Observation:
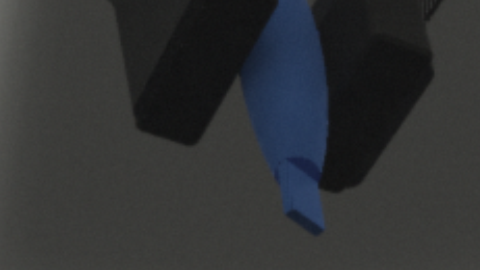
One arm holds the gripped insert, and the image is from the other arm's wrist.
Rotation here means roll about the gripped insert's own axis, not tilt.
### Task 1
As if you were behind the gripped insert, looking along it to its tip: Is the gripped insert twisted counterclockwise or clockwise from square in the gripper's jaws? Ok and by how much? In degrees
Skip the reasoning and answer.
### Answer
Counterclockwise, 18°

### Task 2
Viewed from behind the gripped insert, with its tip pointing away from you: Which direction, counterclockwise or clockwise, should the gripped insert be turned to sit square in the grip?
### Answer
Clockwise

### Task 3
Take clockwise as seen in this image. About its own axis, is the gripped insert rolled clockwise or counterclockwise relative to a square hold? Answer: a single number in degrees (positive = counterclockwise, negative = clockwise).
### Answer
-18
